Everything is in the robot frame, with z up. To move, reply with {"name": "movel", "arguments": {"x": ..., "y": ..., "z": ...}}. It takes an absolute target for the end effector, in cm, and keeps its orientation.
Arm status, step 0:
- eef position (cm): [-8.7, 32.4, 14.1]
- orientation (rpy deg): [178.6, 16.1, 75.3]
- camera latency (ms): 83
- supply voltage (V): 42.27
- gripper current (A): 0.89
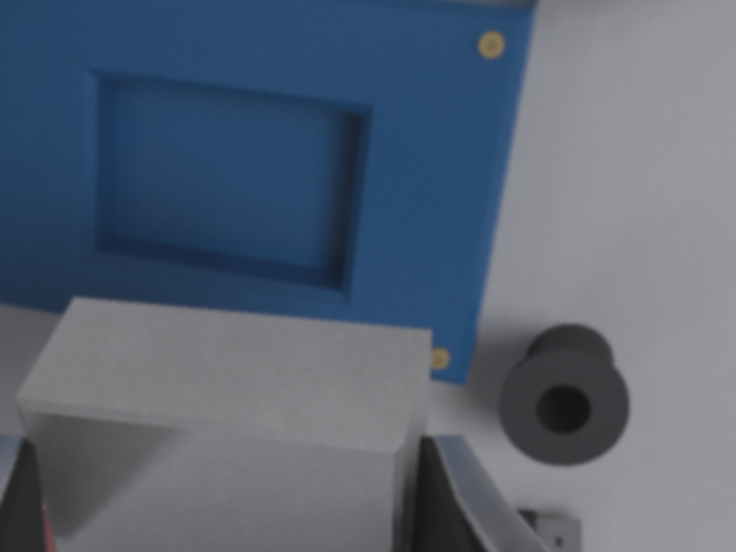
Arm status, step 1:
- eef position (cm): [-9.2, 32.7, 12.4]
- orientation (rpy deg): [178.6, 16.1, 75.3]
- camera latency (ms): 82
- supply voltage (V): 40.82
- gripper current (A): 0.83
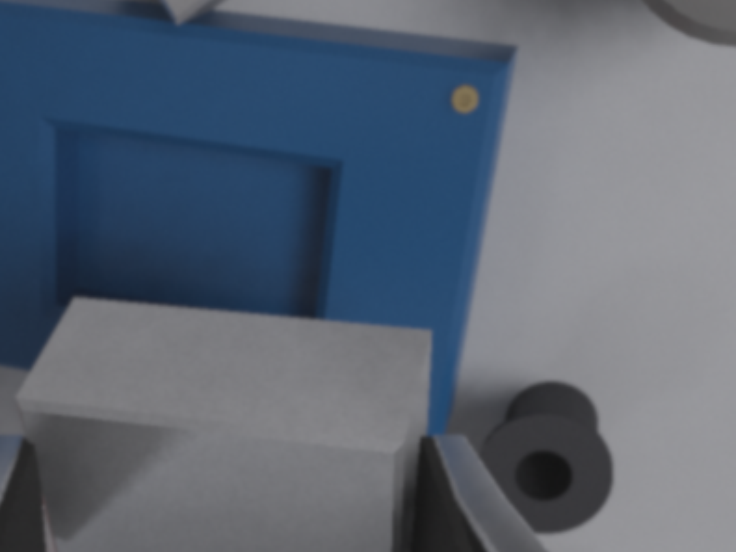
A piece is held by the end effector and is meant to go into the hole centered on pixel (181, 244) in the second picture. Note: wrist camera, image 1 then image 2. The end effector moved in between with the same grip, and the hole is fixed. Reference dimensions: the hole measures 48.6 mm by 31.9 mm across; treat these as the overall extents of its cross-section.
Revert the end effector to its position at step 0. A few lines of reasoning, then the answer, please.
Now at [-9.2, 32.7, 12.4]
Move by [0.5, -0.3, 1.7]
x: -9.2 + 0.5 = -8.7
y: 32.7 - 0.3 = 32.4
z: 12.4 + 1.7 = 14.1
Answer: {"name": "movel", "arguments": {"x": -8.7, "y": 32.4, "z": 14.1}}
